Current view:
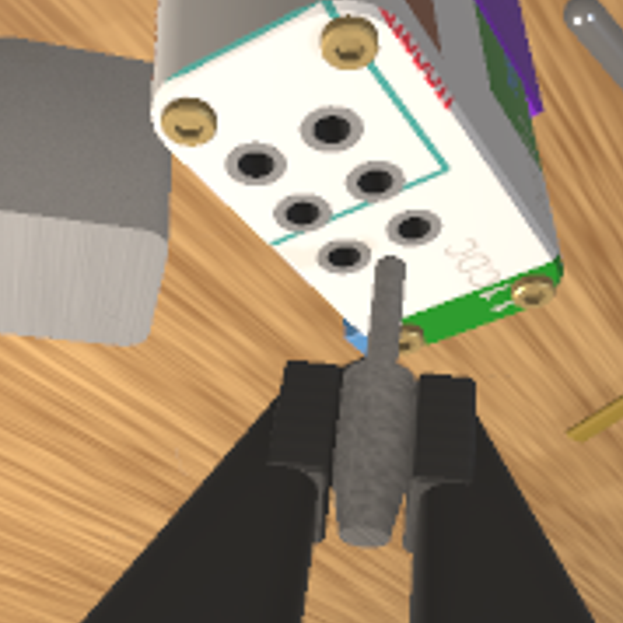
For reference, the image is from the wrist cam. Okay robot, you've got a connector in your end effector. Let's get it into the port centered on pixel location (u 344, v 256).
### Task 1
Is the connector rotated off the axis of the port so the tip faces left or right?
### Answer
Right
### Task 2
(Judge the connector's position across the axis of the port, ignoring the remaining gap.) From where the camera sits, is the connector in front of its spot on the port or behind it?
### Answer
in front
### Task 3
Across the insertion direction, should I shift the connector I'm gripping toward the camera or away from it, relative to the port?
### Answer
I should shift it away from the camera.
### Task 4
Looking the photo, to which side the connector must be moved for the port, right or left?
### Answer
Left
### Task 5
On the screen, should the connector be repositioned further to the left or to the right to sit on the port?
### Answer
It should be repositioned further to the left.
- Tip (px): (391, 262)
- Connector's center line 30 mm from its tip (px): (371, 468)
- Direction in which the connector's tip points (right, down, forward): [0.09, -0.84, 0.54]
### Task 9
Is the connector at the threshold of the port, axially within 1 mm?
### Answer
No
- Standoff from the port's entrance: 3.6 mm
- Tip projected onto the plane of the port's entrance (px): (388, 240)
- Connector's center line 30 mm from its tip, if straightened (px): (413, 467)
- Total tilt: 9 degrees
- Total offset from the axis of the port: 6.6 mm
